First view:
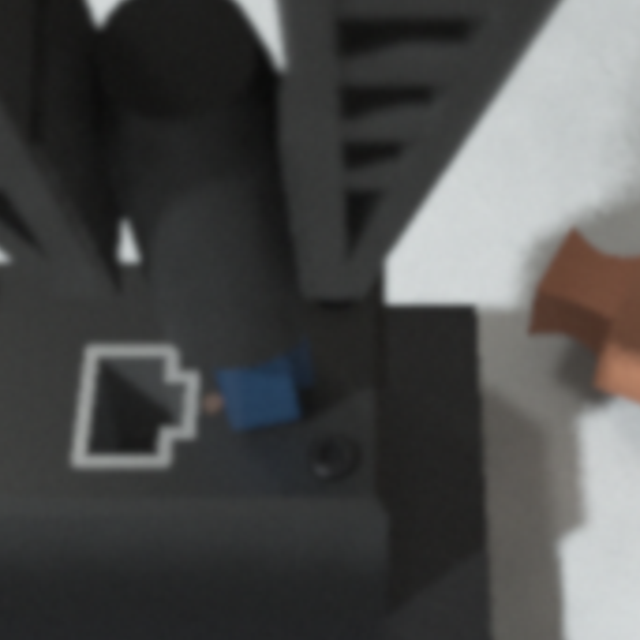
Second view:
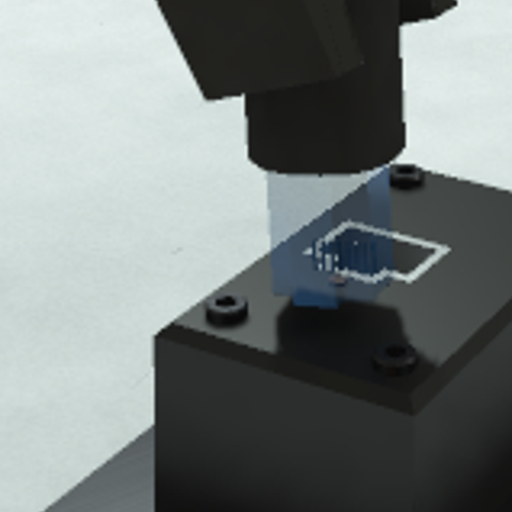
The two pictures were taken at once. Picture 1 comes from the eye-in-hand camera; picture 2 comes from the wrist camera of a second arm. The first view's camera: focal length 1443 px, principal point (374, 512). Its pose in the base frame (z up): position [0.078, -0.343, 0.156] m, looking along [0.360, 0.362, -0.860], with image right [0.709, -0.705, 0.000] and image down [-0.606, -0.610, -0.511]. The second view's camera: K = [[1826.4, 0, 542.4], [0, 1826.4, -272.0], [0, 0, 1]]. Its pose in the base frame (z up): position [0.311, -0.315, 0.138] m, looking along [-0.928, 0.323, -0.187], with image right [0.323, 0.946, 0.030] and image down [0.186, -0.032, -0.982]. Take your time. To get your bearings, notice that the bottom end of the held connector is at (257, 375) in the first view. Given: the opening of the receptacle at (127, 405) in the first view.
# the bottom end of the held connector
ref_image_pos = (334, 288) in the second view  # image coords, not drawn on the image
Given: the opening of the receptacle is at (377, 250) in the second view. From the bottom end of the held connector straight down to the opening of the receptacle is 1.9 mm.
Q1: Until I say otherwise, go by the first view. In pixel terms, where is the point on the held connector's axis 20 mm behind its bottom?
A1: (228, 259)
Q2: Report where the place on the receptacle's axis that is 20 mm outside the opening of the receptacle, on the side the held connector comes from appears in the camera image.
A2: (93, 274)
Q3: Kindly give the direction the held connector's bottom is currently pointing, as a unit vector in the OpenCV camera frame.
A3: [0.05, 0.42, 0.91]
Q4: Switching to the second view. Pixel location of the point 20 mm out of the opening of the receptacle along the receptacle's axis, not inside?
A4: (380, 88)
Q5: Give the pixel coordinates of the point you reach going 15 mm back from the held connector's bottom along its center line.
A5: (327, 154)
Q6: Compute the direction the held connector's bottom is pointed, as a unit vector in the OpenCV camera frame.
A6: [0.04, 0.99, 0.09]
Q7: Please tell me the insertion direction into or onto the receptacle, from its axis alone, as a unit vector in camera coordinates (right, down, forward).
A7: [-0.03, 0.98, 0.19]
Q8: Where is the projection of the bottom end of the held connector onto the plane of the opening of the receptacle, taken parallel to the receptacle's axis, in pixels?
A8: (334, 304)
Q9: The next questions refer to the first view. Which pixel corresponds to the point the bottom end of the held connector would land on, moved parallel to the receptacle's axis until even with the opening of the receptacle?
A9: (258, 386)
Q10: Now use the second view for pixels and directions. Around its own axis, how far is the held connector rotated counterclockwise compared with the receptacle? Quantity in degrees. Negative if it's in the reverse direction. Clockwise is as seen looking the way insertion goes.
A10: +11
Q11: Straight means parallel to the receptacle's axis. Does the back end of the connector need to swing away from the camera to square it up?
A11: No
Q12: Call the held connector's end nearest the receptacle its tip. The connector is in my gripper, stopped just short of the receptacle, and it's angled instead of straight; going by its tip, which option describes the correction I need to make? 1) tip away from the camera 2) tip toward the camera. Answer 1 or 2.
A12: 1
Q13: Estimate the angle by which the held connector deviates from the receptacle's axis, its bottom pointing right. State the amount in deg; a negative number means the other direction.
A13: +4
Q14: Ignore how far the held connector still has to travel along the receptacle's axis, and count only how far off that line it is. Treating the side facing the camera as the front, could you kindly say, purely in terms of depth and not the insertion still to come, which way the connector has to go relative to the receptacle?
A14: Toward the back
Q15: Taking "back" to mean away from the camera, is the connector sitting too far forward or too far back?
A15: too far forward
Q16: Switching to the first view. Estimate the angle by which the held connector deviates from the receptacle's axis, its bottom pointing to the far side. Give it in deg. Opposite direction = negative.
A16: +5
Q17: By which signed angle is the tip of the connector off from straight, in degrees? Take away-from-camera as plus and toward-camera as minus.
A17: +5°
